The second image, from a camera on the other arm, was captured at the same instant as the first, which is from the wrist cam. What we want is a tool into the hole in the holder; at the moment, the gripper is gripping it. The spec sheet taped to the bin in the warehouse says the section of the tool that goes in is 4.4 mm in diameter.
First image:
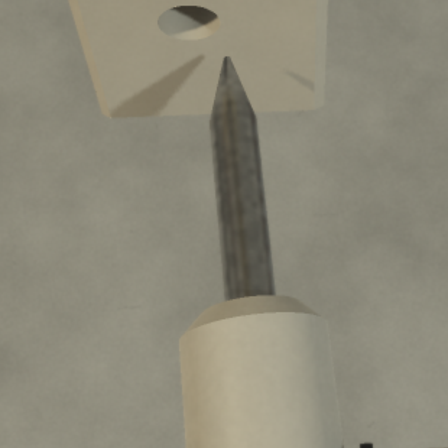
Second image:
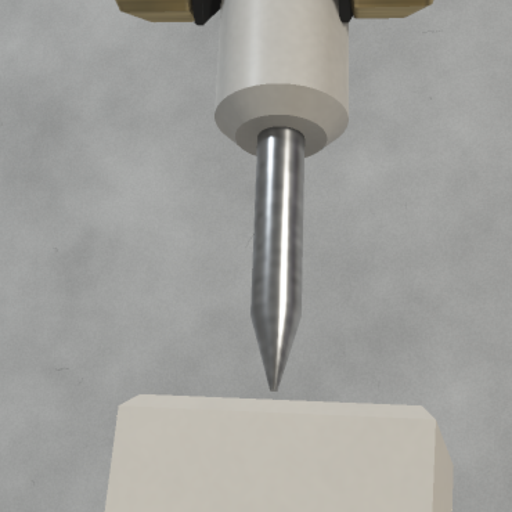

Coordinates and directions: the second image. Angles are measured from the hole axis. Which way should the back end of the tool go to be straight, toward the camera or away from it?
Toward the camera, by 5.8°.
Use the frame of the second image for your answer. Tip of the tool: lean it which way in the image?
Left
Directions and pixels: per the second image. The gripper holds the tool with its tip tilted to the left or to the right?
The tip is tilted to the right.
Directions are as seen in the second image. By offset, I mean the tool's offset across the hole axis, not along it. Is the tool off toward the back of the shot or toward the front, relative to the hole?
Toward the back
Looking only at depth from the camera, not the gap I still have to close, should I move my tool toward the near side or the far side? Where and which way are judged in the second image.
Toward the near side.
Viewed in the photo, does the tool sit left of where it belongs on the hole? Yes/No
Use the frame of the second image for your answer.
Yes
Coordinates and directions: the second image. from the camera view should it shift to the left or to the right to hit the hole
to the right
